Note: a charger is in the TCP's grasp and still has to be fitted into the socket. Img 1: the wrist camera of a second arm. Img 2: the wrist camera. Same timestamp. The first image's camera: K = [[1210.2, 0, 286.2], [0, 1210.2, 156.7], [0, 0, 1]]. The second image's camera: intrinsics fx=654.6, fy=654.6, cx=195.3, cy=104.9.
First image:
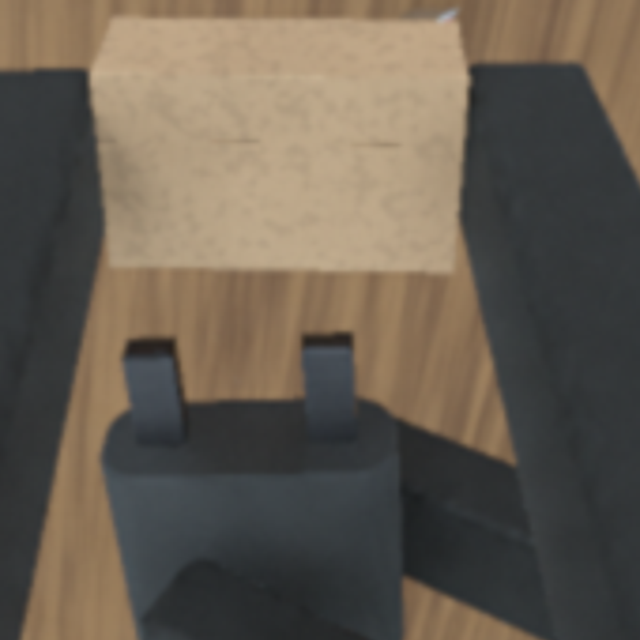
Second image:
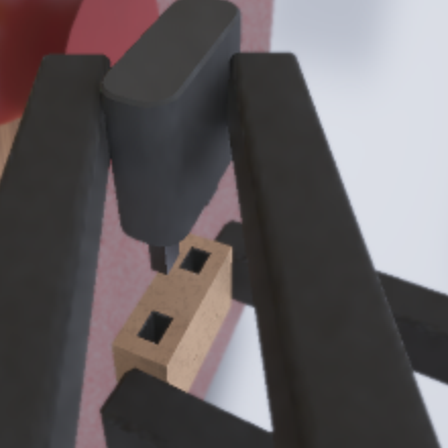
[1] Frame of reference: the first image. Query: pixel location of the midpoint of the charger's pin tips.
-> [237, 342]
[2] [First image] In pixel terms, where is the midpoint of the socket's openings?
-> [283, 233]
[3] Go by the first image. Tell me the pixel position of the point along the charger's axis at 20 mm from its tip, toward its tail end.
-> [251, 462]
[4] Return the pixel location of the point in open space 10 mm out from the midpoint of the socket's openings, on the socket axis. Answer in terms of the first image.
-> [284, 302]
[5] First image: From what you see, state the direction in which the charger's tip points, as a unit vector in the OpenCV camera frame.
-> [-0.07, -0.86, -0.50]
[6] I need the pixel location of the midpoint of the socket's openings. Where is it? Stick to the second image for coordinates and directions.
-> [176, 291]
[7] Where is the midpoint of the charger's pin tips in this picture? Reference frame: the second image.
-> [186, 228]
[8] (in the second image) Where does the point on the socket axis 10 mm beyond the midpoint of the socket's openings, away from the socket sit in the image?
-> [175, 263]
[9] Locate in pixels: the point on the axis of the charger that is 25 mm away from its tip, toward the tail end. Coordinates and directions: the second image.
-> [181, 148]
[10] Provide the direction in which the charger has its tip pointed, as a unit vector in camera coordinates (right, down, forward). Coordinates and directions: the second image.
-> [0.03, 0.79, 0.62]
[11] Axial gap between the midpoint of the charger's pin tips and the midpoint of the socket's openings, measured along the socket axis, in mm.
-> 16.0 mm
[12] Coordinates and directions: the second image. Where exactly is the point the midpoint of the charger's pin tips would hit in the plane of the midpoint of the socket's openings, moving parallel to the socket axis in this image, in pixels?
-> [187, 274]
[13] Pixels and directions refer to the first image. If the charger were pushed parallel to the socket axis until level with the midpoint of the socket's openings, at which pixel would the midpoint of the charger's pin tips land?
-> [232, 234]
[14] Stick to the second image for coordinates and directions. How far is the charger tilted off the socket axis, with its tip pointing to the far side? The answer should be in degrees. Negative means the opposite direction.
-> 4
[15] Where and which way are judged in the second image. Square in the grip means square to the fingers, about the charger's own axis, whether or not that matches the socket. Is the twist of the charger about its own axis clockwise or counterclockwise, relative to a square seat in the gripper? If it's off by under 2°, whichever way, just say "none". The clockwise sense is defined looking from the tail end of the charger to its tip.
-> clockwise
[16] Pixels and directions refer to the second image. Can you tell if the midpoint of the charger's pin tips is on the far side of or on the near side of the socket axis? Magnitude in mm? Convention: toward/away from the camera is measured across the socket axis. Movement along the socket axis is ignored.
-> 5.1 mm to the far side
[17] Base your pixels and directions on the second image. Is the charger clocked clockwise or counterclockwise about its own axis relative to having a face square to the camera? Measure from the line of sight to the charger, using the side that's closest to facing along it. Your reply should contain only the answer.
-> clockwise
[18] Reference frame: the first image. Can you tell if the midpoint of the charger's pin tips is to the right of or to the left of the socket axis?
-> left
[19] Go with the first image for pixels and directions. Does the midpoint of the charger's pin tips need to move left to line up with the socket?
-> no
